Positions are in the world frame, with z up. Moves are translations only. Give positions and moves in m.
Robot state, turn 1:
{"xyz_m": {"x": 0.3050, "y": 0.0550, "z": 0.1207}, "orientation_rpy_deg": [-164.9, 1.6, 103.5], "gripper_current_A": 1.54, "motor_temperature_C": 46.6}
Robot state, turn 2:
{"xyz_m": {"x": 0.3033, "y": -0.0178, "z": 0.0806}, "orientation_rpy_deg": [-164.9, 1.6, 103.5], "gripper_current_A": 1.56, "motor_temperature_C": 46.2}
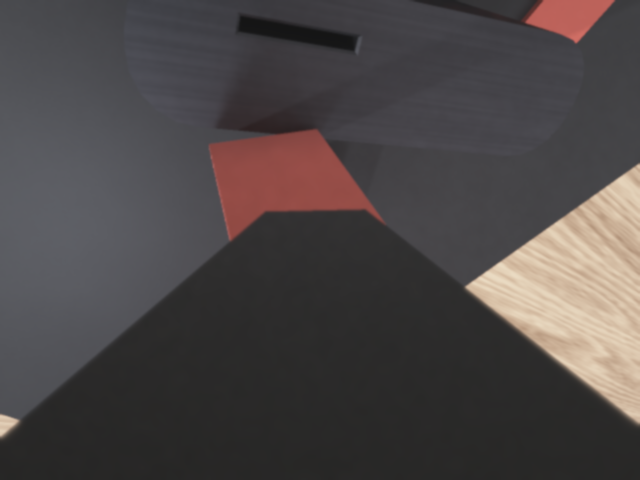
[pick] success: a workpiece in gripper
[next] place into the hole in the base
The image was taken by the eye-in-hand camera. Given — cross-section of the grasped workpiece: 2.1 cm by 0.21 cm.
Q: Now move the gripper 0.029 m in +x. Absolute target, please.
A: {"x": 0.3323, "y": -0.0178, "z": 0.0806}

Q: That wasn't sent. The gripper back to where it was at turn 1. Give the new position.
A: {"x": 0.3050, "y": 0.0550, "z": 0.1207}
